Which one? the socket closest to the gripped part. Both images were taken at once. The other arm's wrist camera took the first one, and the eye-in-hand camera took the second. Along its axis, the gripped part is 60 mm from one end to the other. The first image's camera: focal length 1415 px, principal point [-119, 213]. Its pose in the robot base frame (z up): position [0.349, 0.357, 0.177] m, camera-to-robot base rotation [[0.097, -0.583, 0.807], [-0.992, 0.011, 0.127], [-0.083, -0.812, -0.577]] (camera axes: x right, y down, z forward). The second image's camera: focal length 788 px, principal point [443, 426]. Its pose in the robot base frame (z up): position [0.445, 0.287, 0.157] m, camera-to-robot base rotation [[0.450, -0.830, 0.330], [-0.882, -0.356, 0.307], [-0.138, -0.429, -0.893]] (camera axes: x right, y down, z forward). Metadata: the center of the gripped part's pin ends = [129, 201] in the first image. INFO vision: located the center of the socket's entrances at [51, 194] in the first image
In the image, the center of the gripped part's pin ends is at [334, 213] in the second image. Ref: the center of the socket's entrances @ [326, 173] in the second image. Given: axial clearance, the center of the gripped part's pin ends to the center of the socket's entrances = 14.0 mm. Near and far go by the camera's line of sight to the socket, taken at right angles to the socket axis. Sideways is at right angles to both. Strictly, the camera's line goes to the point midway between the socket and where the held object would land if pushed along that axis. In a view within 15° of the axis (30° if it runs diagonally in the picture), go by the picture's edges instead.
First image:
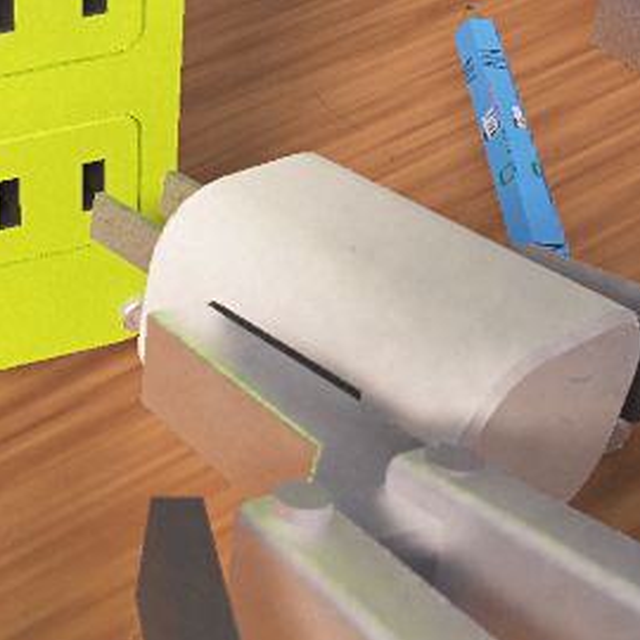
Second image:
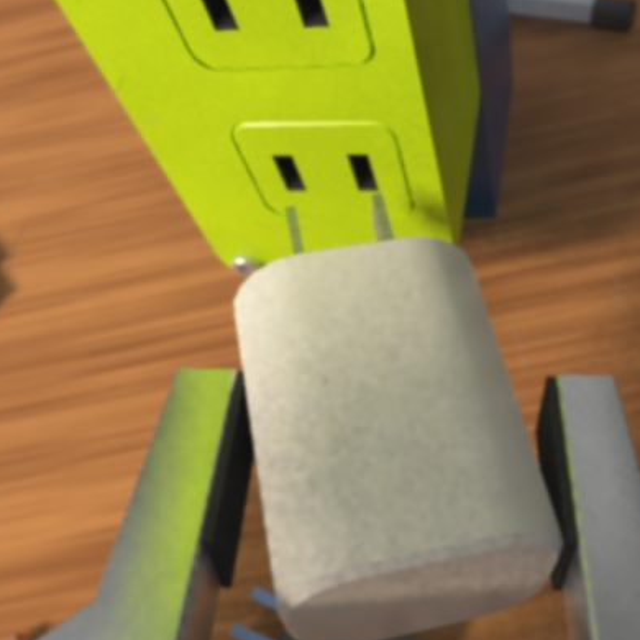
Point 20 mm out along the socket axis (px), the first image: [103, 277]
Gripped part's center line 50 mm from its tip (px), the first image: [458, 397]
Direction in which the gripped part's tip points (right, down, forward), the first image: [-0.57, -0.42, 0.70]
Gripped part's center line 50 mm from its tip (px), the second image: [406, 519]
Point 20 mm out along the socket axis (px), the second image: [301, 273]
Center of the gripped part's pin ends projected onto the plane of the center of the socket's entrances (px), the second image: [351, 143]
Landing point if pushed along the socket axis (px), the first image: [91, 147]

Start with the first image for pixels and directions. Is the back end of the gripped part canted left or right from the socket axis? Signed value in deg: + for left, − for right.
-19.1

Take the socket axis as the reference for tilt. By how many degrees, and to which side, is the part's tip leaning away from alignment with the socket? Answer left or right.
19.1 degrees, left

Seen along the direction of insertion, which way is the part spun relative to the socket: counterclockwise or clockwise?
It's spun clockwise.

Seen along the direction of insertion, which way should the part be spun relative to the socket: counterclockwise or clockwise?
It should be spun counterclockwise.

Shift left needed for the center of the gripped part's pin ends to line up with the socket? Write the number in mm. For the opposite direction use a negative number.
8.3

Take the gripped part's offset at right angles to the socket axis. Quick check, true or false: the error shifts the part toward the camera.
True

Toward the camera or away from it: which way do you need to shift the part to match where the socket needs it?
Away

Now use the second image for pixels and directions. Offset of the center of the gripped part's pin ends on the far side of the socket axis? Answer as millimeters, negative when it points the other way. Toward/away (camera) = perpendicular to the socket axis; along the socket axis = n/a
-8.4

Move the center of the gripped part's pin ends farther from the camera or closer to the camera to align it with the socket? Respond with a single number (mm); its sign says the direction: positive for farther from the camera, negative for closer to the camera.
8.4
